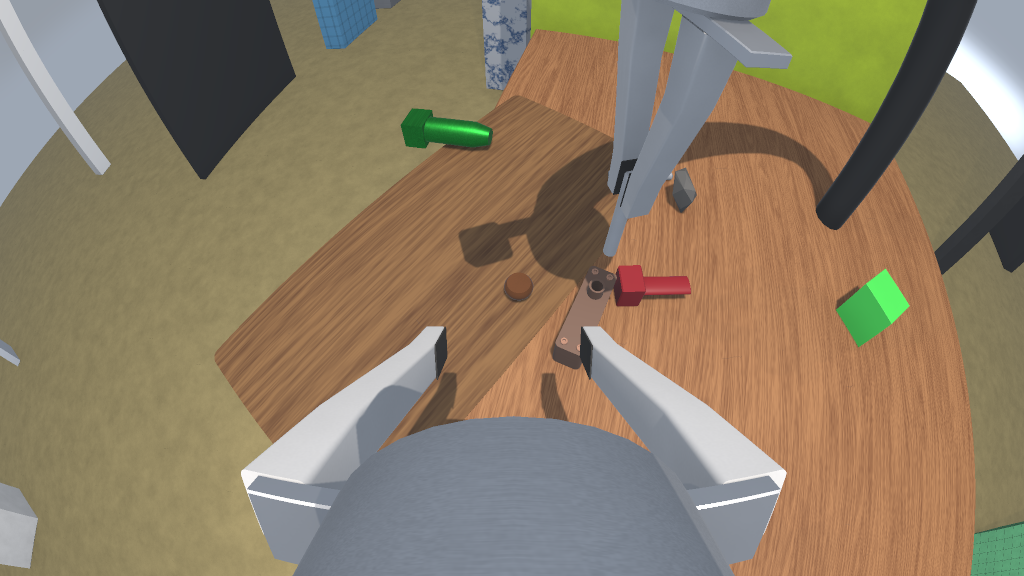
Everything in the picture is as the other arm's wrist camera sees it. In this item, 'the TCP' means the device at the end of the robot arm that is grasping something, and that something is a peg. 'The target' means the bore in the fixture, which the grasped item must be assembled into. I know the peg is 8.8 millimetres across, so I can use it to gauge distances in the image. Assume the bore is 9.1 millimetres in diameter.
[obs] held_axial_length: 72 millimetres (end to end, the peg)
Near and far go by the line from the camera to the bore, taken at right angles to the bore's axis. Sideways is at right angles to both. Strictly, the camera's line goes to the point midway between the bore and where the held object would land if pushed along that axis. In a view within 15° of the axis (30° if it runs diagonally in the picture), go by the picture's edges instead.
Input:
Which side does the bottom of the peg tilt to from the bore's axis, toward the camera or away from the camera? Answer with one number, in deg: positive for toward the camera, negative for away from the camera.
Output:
0

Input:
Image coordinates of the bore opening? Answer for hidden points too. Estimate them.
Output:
(597, 285)

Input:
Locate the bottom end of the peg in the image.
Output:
(609, 252)

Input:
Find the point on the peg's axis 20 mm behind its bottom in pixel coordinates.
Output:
(614, 234)

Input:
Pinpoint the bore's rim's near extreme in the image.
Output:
(595, 290)

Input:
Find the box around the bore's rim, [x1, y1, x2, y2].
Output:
[591, 280, 603, 290]

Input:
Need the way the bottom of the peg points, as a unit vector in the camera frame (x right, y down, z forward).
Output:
[0.00, 0.52, 0.86]

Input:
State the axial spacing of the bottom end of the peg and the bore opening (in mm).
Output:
44

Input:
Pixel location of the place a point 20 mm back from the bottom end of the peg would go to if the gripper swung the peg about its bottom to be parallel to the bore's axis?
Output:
(614, 234)

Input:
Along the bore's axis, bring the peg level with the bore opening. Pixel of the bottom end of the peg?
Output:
(598, 285)
